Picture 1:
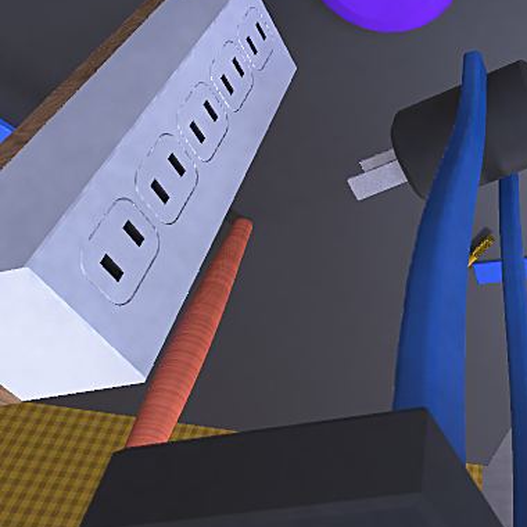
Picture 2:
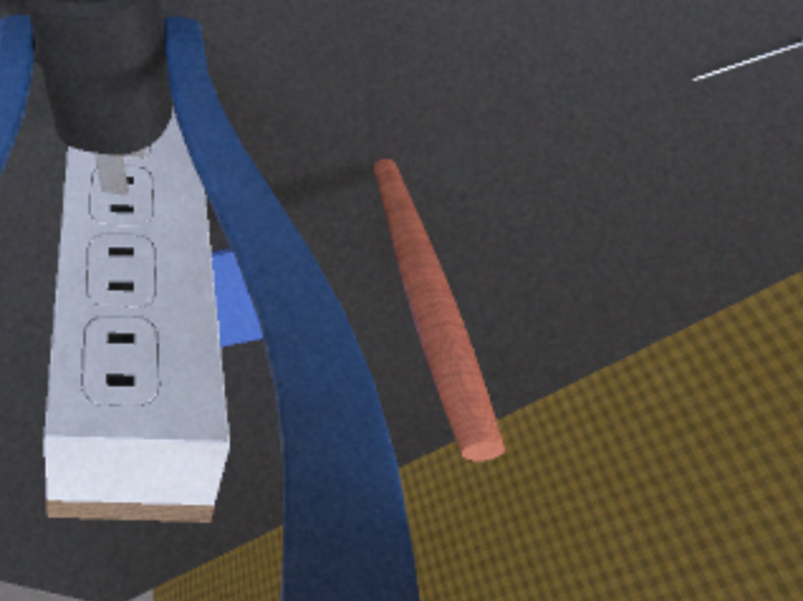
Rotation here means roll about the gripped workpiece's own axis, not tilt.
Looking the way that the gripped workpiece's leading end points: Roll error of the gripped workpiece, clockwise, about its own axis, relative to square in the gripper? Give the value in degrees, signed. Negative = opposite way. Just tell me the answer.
21
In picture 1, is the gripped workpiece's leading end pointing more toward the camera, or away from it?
Away
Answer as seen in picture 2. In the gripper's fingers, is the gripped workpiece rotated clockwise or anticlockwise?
Clockwise
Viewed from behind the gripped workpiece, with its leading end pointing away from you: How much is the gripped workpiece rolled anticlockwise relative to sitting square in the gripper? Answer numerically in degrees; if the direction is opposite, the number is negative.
-21
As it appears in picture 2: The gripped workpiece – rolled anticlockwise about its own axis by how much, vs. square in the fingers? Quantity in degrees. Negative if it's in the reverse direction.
-21
